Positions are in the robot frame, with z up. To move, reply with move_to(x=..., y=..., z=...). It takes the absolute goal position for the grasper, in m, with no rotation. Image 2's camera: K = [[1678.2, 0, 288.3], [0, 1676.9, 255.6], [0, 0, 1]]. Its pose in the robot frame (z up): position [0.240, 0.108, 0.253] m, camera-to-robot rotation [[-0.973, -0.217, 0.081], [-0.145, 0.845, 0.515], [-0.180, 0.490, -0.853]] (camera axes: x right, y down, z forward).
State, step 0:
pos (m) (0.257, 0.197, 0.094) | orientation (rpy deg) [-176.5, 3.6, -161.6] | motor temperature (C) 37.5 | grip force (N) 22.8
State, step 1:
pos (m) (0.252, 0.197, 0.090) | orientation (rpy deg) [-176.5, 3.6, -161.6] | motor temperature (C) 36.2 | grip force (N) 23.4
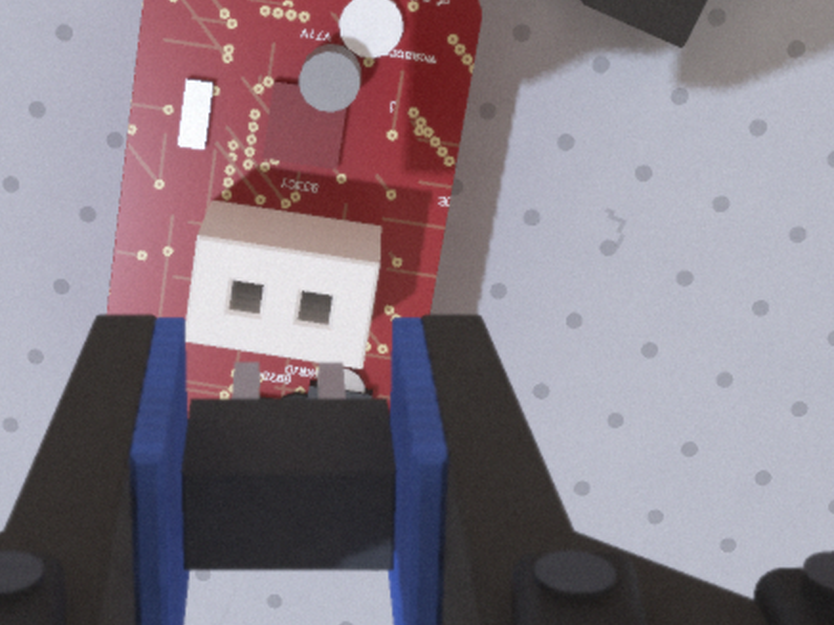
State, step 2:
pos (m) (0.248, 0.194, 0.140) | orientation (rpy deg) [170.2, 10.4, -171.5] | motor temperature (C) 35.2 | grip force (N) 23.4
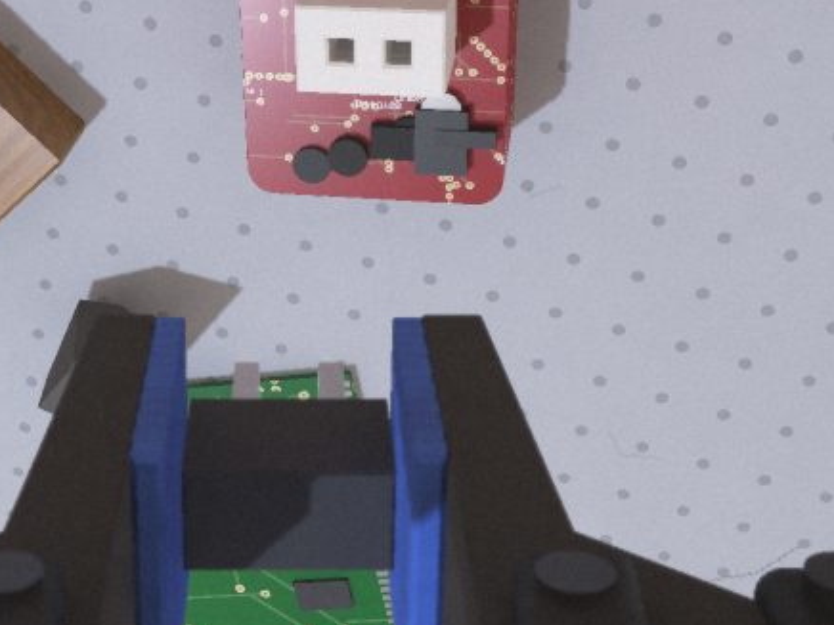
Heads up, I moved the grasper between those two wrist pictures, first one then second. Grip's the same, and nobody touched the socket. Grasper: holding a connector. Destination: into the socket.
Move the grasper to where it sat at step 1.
move_to(x=0.252, y=0.197, z=0.090)

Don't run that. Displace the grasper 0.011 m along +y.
move_to(x=0.248, y=0.205, z=0.140)
